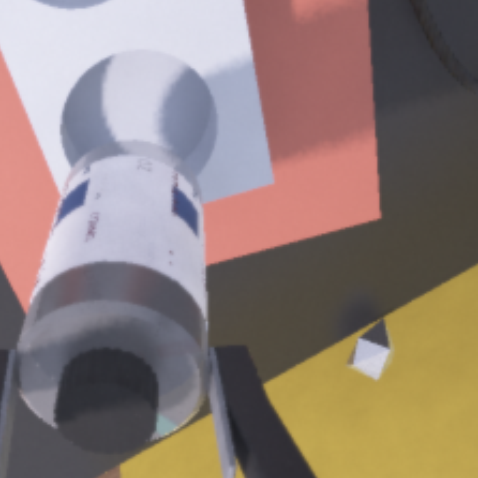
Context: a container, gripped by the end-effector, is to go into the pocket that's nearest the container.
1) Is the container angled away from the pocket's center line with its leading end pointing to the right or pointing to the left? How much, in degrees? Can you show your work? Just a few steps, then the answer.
Leading end at [131, 205]
50 mm back along its center line: [121, 290]
If it were straight, that would be at [137, 291]
The difference has a component of 16.0 px to the left
At about 3.46 px/mm, that's 16.0 / 3.46 = 4.6 mm
Its rear end leans asin(4.6 / 50) = 5° that way, so its leading end points to the right
Answer: Right, 5°
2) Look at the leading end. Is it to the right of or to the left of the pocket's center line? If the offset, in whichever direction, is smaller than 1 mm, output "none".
Left
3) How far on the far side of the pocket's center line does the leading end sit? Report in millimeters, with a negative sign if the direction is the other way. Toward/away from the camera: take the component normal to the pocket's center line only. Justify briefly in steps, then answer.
Leading end at [131, 205], pocket at [138, 132]
Gap along the axis ≈ 26.1 mm
Pushed straight in, it lands at [129, 170]
Its miss has a component of 37.1 px further from the camera
Scale that way ≈ 2.6 px/mm
Offset = 37.1 / 2.6 = 14.3 mm
Answer: +14.3
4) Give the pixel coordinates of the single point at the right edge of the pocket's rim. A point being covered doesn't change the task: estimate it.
[217, 124]
